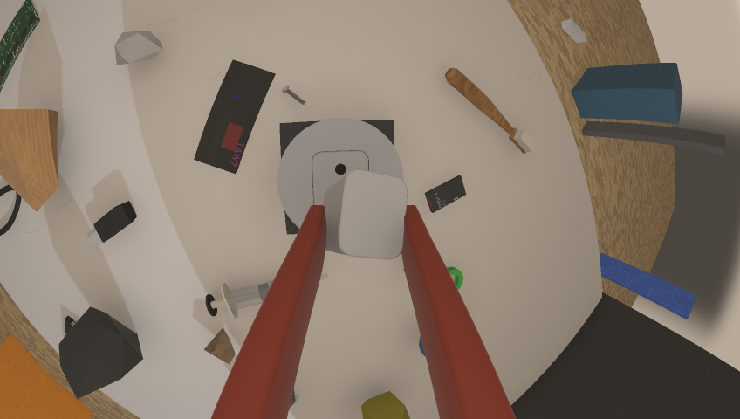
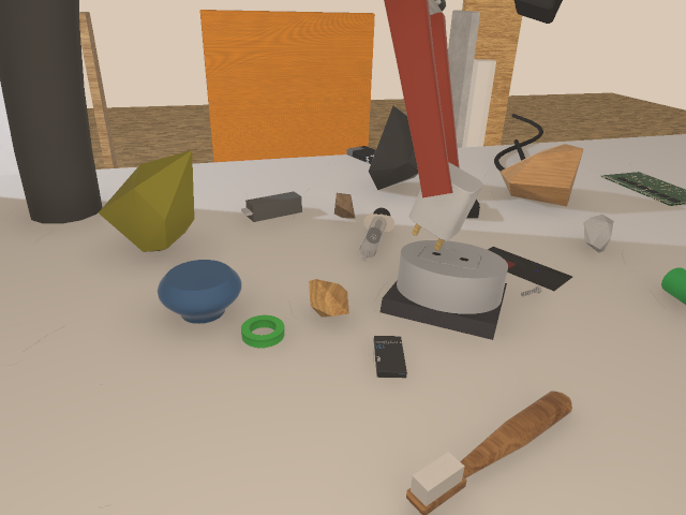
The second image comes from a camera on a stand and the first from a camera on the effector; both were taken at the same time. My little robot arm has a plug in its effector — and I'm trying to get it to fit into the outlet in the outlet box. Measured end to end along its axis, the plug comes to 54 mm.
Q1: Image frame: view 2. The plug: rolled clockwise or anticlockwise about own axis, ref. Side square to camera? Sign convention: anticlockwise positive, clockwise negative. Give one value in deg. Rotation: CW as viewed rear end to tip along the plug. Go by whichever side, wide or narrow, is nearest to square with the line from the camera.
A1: -15

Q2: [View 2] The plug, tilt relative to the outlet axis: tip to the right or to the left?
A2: Left

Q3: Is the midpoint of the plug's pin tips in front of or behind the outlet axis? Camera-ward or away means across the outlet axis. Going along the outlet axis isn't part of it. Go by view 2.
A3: Behind

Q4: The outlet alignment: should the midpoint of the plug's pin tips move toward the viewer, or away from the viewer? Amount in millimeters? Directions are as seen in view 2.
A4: 5.5 mm toward

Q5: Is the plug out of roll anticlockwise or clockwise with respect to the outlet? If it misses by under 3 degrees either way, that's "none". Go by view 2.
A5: Clockwise

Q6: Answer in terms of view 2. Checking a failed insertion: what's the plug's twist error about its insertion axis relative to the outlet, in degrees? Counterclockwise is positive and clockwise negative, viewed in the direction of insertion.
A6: -12°

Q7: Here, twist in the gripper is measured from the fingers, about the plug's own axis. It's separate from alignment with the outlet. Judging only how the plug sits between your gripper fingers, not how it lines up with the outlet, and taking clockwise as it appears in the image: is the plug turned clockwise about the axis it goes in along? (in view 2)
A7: Yes

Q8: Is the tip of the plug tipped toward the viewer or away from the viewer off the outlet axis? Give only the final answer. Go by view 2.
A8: Away

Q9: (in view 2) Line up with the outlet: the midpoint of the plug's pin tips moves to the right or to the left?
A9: Right

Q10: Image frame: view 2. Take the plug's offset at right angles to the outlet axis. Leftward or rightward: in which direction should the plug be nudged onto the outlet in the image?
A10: Rightward

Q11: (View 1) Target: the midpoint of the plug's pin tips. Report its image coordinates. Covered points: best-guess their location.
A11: [338, 221]

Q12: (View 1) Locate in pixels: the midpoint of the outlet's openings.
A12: [341, 186]

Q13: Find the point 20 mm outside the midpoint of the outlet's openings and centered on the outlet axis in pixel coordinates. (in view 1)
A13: [344, 192]

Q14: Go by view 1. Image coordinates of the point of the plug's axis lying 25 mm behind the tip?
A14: [352, 219]

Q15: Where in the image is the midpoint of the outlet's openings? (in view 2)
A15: [450, 256]

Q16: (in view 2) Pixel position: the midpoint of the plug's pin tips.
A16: [425, 241]

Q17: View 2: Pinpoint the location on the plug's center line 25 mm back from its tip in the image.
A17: [439, 212]

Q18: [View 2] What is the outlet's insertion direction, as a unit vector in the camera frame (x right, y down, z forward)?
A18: [-0.08, 0.93, 0.35]

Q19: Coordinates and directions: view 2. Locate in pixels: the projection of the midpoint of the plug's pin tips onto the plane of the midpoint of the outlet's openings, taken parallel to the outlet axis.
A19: [424, 250]

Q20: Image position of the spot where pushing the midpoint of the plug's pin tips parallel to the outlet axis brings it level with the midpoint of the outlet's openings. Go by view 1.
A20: [337, 218]
